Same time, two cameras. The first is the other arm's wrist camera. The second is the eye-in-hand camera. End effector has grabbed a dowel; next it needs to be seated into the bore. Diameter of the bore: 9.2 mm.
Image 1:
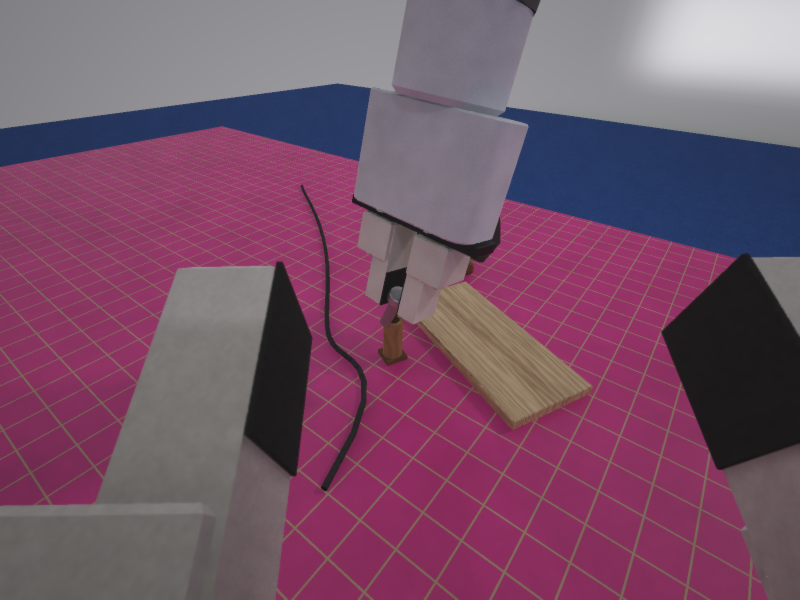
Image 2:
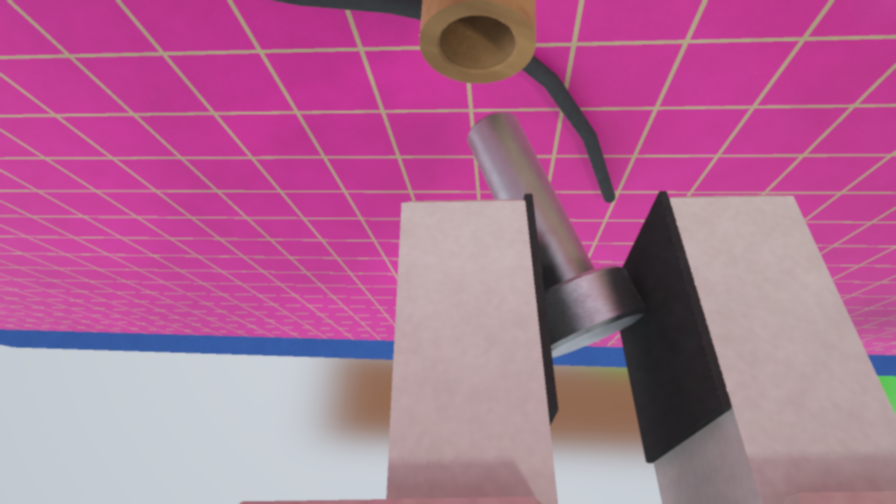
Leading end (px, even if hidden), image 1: (384, 322)
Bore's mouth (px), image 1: (392, 319)
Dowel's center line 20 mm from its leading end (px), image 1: (394, 304)
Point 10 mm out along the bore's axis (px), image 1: (393, 307)
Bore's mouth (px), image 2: (477, 46)
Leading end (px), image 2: (490, 126)
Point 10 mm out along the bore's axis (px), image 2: (474, 116)
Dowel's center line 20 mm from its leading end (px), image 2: (553, 254)
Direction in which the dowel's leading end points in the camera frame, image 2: [-0.36, -0.87, 0.35]
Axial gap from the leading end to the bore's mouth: 4.1 mm
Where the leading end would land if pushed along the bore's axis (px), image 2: (490, 101)
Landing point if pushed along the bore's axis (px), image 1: (384, 327)
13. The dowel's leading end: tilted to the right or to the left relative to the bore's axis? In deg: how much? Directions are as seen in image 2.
24° left
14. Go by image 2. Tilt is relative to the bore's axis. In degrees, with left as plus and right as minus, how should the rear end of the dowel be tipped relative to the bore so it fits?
+24°
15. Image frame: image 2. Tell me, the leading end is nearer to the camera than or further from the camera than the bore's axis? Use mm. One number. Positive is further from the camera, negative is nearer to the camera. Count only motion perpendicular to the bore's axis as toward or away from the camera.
10.7
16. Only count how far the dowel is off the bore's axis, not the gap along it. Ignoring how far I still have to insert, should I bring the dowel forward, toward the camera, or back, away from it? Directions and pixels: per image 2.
I should bring it forward.
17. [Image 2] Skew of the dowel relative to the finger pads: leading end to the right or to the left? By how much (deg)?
20° left
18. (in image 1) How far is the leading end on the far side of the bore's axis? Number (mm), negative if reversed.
-9.3
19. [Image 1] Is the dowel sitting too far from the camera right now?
No
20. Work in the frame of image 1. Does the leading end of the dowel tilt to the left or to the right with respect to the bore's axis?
Left
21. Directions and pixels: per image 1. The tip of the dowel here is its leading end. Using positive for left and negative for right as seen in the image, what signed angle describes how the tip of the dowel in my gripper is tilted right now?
18°
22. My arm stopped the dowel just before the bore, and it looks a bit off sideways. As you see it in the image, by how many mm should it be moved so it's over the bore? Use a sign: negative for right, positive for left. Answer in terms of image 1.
-5.5 mm
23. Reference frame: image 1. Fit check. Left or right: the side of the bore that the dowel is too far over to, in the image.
Left
